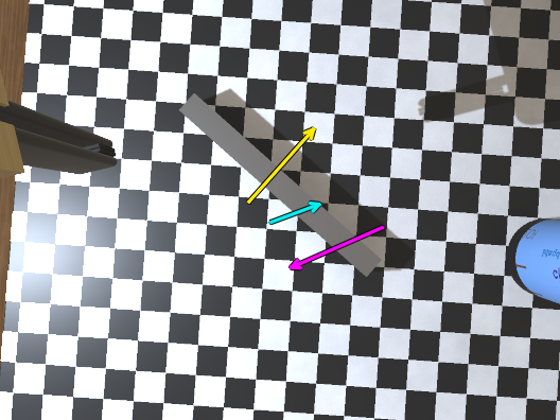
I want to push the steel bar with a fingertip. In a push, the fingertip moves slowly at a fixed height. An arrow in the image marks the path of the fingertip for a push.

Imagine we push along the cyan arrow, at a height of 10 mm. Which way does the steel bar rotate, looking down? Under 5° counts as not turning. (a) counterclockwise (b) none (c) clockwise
a
